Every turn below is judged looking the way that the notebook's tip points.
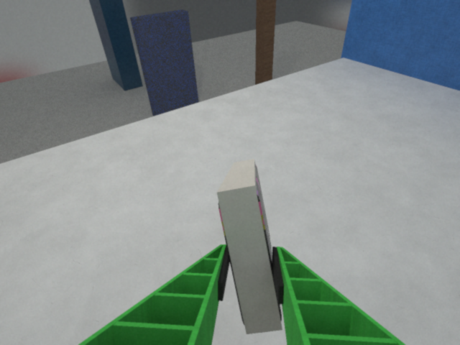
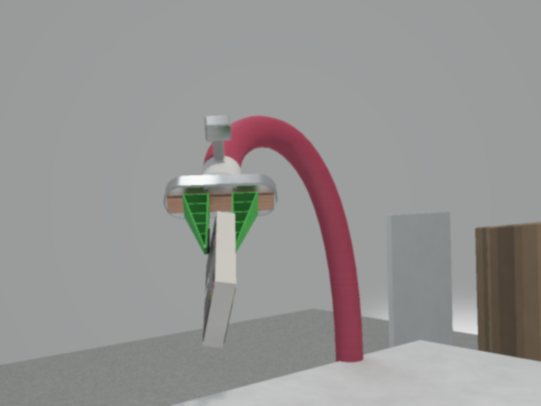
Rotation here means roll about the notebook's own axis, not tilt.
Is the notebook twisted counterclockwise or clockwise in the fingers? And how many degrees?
counterclockwise, 12 degrees

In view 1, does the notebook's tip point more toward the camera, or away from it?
away
